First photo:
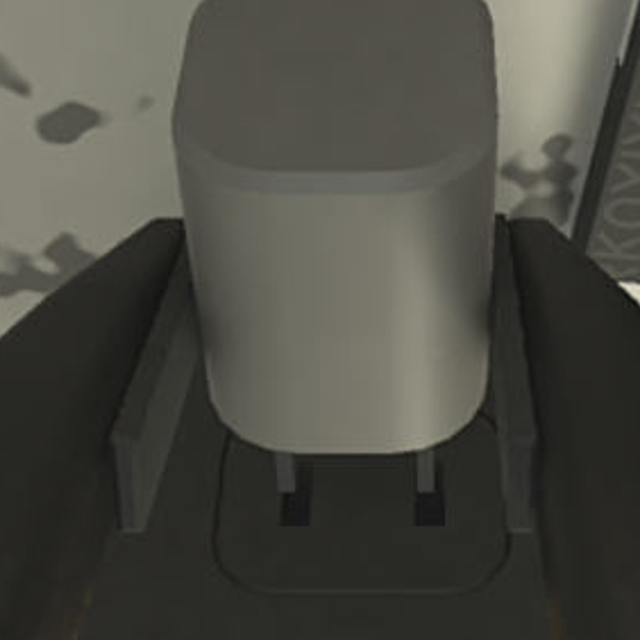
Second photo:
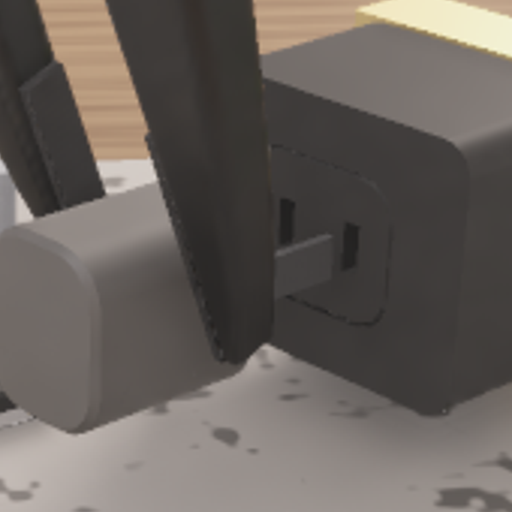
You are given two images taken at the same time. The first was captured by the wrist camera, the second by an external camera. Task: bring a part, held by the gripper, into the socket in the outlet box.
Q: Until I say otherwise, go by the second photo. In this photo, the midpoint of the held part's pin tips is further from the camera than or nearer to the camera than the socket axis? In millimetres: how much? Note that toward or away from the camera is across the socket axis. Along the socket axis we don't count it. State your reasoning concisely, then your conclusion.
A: The second photo: leading end at (298, 242), socket at (318, 236)
The first photo: leading end at (357, 466), socket at (363, 492)
Let g be the gap along the axis, d the offset away from the second photo's camera, and s the offset downward in the second photo
s ≈ -0.1 mm
In the second photo it looks 2.9 mm out along the axis: 0.74 g + 0.68 d = 2.9
In the first photo it looks -0.4 mm across the axis (right is positive): 0.9 d - 0.44 s = -0.4
Solving: g = 4.4 mm, d = -0.5 mm
Answer: 0.5 mm nearer
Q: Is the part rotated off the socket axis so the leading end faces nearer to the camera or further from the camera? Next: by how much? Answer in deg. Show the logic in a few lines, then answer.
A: If it were straight, the part would be seen about 48° from end-on
It's seen about 48° from end-on
Its tail end leans 48 - 48 = 0°
Answer: 0°
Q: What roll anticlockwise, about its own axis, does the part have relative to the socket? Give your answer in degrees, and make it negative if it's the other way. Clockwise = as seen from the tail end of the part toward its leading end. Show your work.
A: Across its leading end, its midline runs from (297, 263) to (299, 221)
Matched to the socket, that would run from (297, 263) to (299, 221)
So it's rolled about 0°
Answer: 0
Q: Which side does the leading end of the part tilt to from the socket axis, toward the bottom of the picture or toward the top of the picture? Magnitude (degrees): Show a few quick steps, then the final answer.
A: Leading end at (298, 242)
30 mm back along its center line: (140, 297)
If it were straight, that would be at (140, 298)
The difference has a component of 0.2 px toward the top of the picture
At about 7.42 px/mm, that's 0.2 / 7.42 = 0.0 mm
Its tail end leans asin(0.0 / 30) = 0° that way
Answer: 0°
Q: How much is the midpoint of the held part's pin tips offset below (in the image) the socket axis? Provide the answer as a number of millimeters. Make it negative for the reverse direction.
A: -0.1
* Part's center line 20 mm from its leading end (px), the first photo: (350, 321)
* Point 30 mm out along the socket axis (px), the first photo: (353, 272)
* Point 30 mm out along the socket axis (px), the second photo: (162, 291)
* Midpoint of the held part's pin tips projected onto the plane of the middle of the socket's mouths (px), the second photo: (320, 235)
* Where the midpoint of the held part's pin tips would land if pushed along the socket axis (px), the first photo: (358, 494)
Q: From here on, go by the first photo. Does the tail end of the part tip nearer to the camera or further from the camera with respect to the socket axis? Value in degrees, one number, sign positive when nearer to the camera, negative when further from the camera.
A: 0
